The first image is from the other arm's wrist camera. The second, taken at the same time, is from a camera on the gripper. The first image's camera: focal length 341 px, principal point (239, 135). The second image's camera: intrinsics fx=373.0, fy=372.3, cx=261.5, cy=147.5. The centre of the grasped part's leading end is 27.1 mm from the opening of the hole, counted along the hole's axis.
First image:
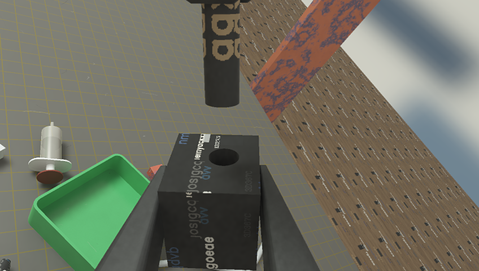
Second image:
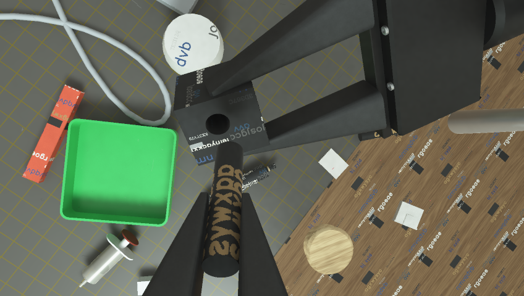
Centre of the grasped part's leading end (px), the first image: (222, 102)
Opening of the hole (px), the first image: (223, 156)
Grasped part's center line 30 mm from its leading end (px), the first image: (220, 15)
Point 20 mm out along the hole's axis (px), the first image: (223, 114)
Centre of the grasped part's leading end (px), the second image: (229, 152)
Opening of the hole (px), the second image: (217, 124)
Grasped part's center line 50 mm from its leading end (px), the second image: (222, 239)
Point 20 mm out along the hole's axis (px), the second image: (219, 146)
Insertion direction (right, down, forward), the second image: [-0.14, -0.57, 0.81]
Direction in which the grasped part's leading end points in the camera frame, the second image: [-0.02, -0.62, 0.79]
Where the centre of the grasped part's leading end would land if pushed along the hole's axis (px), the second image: (226, 121)
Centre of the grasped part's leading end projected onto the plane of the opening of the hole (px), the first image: (223, 163)

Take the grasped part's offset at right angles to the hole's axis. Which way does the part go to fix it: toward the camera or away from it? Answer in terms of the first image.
Away from the camera, 4.5 mm.

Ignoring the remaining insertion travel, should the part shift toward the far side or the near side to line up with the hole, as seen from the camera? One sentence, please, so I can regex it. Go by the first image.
It should shift toward the far side.

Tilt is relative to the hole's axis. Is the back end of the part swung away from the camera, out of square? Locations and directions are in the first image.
Yes

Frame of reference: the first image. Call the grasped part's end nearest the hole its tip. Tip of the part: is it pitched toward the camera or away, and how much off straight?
Toward, 8°

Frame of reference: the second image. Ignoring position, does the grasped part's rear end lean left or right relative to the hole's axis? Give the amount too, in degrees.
Left, 7 degrees

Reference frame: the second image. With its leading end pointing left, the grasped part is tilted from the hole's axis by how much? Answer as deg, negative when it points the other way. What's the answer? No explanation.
-7
